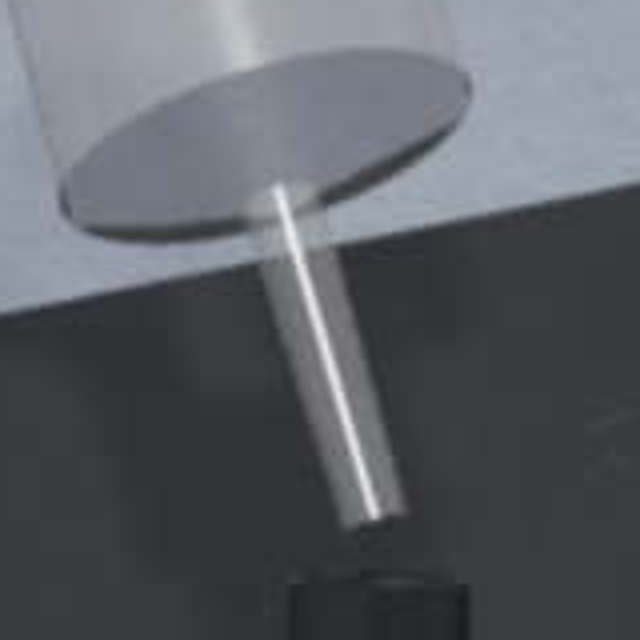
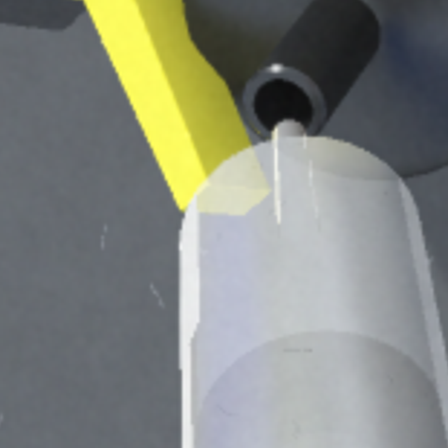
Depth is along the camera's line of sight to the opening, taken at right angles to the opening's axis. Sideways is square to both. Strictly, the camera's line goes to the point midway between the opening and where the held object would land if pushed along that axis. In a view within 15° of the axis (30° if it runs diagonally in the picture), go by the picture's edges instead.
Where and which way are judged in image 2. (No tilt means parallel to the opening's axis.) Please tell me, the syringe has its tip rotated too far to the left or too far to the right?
Too far to the left.
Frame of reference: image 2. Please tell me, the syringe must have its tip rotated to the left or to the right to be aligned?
To the right.
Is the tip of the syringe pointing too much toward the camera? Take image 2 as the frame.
No
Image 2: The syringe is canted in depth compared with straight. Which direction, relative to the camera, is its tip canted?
Away from the camera
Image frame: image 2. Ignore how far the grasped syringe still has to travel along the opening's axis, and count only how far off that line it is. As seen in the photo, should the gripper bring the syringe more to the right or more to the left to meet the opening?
It should bring it more to the left.
